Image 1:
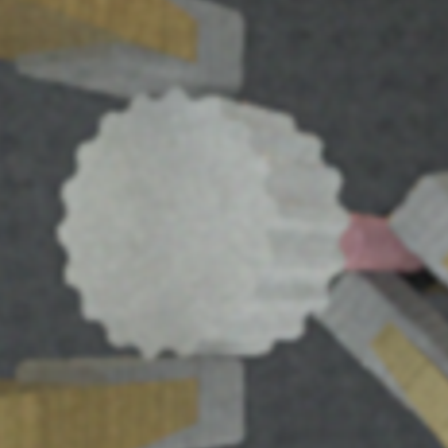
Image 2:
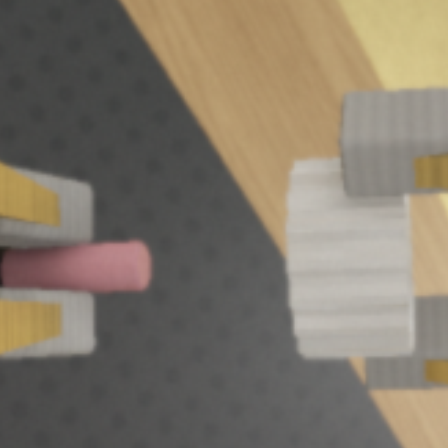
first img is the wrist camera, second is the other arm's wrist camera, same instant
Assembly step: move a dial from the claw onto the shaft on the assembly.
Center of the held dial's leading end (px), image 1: (239, 230)
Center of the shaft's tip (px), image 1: (336, 239)
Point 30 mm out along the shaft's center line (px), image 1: (213, 227)
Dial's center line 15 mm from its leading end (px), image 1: (165, 223)
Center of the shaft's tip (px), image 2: (144, 265)
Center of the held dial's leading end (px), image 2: (302, 259)
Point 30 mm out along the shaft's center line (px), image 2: (340, 257)
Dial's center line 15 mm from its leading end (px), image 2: (404, 255)
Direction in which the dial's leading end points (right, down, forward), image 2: [-0.98, 0.03, 0.22]
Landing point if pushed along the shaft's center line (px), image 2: (144, 265)
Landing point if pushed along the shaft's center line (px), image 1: (336, 239)
